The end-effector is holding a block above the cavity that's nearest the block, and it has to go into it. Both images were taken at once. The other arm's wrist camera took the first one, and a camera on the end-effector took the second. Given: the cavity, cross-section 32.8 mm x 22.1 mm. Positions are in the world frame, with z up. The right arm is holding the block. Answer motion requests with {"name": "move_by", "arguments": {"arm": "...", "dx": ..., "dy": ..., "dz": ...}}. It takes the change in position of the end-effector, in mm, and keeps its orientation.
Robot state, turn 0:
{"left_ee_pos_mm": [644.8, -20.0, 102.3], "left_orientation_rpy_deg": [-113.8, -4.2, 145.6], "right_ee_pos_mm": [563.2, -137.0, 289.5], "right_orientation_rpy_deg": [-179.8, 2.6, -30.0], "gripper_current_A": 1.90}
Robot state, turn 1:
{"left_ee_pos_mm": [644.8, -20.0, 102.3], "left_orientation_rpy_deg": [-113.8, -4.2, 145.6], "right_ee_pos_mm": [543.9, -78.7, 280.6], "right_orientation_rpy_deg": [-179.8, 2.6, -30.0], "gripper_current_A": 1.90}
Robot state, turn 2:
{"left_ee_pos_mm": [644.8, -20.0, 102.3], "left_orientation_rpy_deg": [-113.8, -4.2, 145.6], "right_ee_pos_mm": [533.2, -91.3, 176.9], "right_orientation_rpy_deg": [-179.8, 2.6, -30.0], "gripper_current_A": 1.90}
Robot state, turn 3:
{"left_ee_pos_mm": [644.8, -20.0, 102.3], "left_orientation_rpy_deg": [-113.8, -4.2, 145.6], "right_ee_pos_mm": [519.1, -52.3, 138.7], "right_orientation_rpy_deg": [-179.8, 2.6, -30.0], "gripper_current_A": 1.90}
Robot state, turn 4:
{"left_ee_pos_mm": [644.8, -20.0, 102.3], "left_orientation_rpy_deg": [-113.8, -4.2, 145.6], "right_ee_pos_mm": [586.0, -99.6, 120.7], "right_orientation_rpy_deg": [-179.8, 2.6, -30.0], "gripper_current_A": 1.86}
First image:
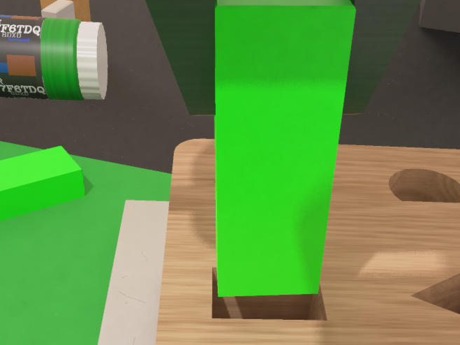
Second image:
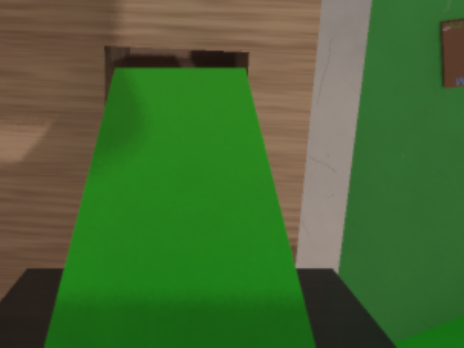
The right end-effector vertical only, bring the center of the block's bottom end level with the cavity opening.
{"name": "move_by", "arguments": {"arm": "right", "dx": 0.0, "dy": 0.0, "dz": -8.3}}
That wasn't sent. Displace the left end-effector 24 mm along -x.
{"name": "move_by", "arguments": {"arm": "left", "dx": -24.0, "dy": 0.0, "dz": 0.0}}
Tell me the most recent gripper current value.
1.86 A
